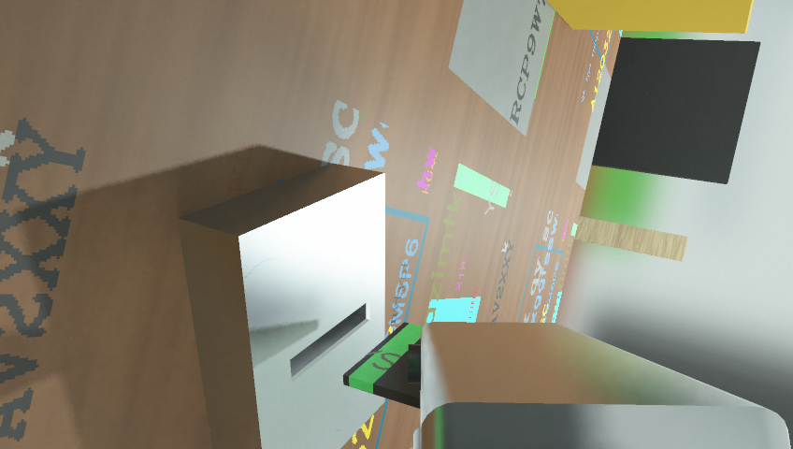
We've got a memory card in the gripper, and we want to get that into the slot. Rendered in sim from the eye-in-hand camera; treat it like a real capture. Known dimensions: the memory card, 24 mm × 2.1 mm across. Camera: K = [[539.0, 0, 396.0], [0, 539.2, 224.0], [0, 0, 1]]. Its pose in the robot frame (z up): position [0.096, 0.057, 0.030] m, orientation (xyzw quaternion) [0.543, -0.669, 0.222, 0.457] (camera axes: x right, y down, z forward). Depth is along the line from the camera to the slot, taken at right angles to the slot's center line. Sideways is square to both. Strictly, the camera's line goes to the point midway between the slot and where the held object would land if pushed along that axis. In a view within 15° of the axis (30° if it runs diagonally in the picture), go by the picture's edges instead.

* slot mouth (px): (333, 337)
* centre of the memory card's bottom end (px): (375, 350)
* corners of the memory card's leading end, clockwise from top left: (342, 374), (403, 321), (403, 330), (342, 384)
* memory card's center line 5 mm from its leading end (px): (397, 356)
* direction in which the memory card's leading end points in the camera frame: [-0.88, -0.12, 0.47]
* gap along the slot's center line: 11.0 mm
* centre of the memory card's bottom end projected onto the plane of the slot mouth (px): (332, 334)
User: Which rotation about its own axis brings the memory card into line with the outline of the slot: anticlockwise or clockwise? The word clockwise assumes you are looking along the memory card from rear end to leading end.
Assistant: anticlockwise
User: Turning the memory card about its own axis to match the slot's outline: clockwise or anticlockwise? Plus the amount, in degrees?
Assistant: anticlockwise, 4 degrees
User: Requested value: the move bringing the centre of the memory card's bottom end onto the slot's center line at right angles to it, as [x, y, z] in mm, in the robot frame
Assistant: [-1.1, -0.3, 0.0]
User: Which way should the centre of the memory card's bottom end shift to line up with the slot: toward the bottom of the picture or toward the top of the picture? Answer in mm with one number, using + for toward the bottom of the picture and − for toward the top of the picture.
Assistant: 0.6
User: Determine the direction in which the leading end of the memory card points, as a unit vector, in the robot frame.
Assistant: [-0.07, 0.05, -1.00]
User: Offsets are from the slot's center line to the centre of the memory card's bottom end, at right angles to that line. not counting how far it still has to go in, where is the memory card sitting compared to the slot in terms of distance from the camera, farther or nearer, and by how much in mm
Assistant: nearer, 0.9 mm
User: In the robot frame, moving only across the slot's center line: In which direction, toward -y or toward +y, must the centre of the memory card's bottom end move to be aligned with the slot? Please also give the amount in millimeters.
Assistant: -y, 0.3 mm
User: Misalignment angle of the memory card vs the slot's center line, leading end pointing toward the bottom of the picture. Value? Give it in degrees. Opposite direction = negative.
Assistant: 5
